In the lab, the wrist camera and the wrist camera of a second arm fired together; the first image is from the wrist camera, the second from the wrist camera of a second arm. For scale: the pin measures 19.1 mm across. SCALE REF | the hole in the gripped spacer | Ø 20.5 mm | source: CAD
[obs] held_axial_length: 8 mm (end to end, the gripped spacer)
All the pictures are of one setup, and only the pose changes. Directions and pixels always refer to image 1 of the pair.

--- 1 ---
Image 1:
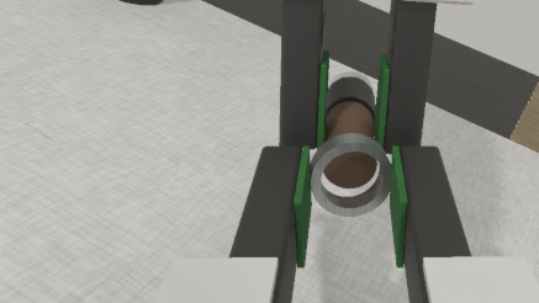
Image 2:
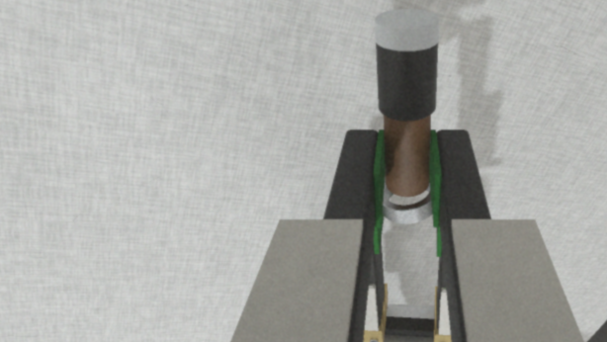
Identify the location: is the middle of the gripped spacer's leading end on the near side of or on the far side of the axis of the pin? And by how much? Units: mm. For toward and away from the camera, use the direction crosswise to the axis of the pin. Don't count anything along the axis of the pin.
0.2 mm to the far side
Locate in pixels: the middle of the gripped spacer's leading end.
[349, 169]

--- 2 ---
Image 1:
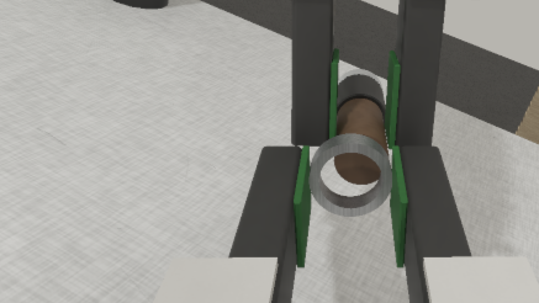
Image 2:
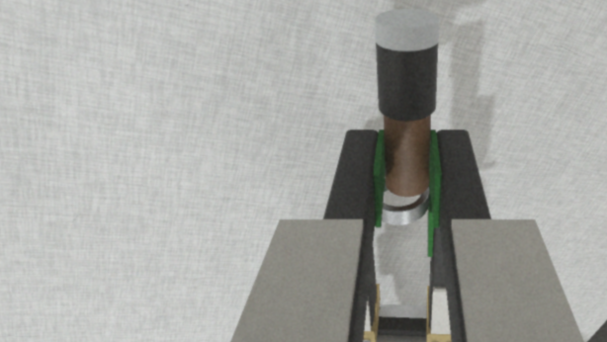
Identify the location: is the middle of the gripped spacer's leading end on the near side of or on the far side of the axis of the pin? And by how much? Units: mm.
0.9 mm to the far side
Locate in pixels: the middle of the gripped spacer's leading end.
[350, 169]

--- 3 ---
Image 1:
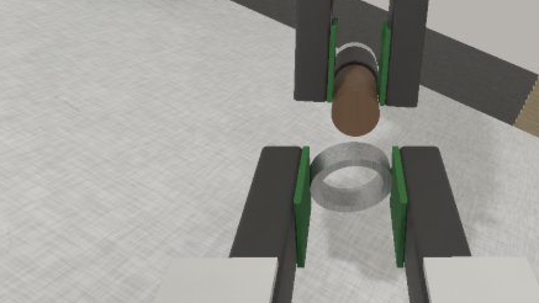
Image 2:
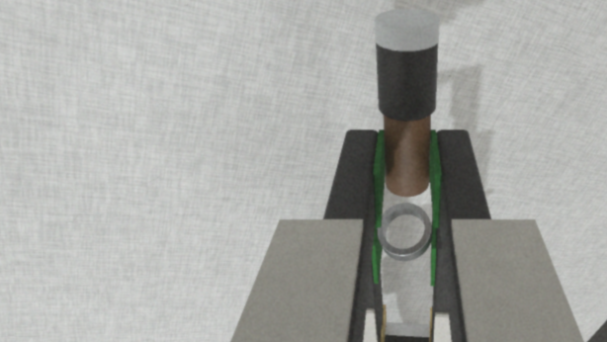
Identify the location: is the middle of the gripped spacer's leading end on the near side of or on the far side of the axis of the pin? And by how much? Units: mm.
6.6 mm to the far side
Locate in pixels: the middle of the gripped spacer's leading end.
[349, 169]

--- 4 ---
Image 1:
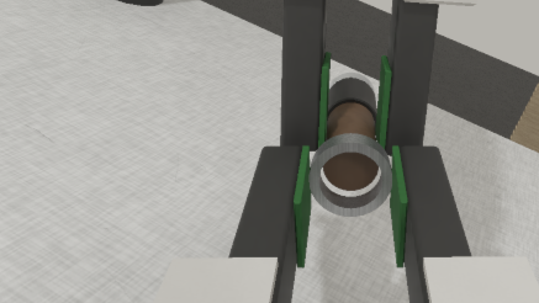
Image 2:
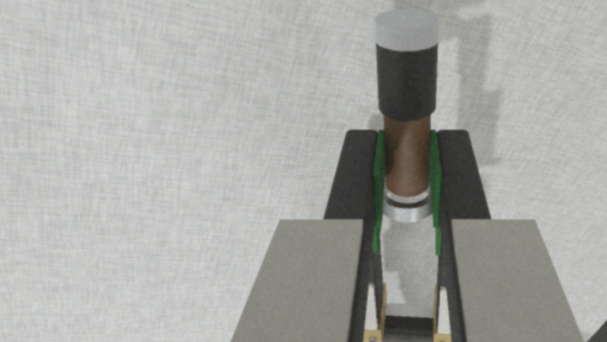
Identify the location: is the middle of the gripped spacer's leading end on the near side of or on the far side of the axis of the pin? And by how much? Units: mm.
0.0 mm
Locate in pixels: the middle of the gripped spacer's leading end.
[350, 169]

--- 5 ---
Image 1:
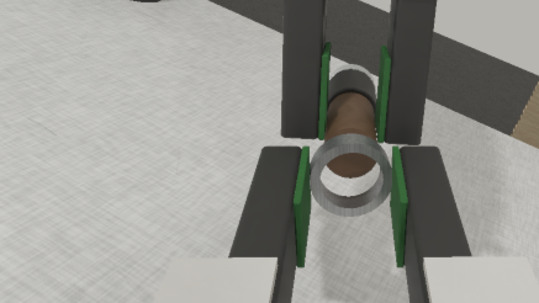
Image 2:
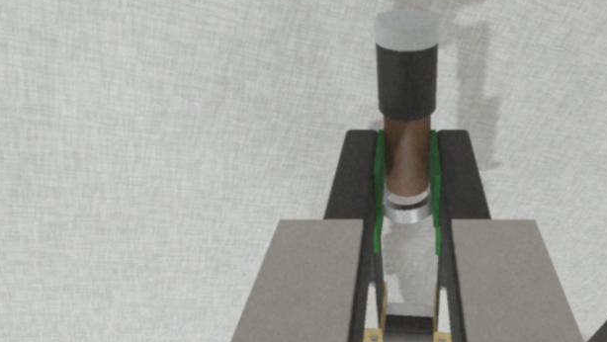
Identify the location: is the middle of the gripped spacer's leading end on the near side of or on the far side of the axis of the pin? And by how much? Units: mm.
3.0 mm to the far side
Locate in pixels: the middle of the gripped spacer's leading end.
[349, 169]

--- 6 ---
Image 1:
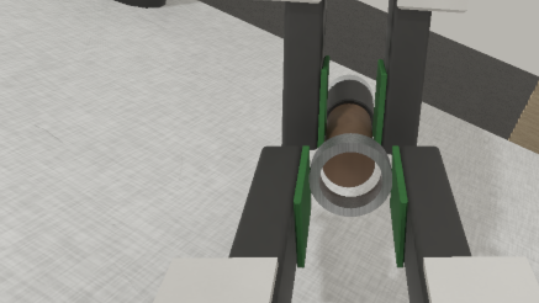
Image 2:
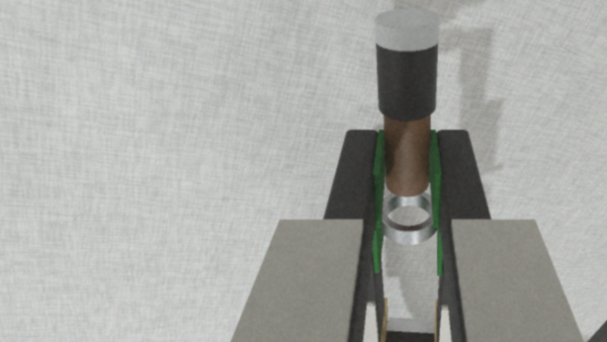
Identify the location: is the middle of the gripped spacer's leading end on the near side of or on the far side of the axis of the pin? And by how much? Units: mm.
3.7 mm to the near side
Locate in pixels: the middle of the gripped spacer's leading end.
[350, 169]
